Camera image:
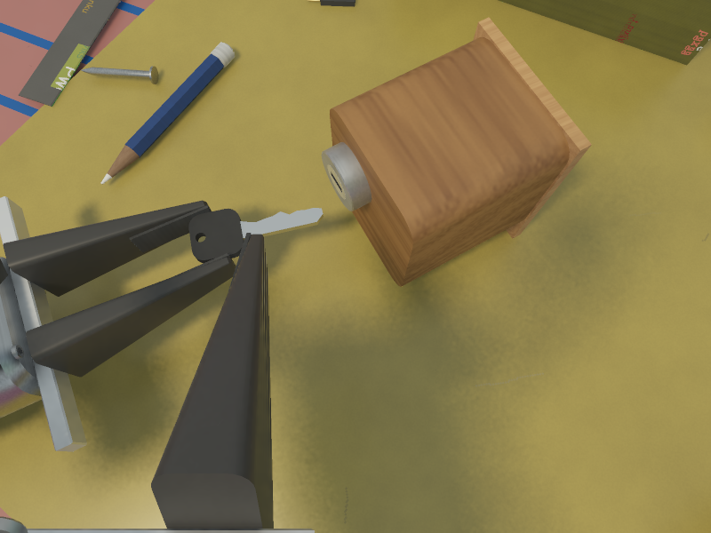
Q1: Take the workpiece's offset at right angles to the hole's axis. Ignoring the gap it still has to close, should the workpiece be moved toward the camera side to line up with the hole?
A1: Yes

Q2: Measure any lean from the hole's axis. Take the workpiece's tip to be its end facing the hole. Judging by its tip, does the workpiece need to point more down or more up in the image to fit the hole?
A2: up

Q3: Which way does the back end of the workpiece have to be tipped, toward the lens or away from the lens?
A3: Toward the lens

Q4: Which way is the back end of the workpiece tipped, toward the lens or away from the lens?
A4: Away from the lens

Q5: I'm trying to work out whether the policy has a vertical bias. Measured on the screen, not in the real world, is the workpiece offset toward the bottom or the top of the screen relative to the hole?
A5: Bottom
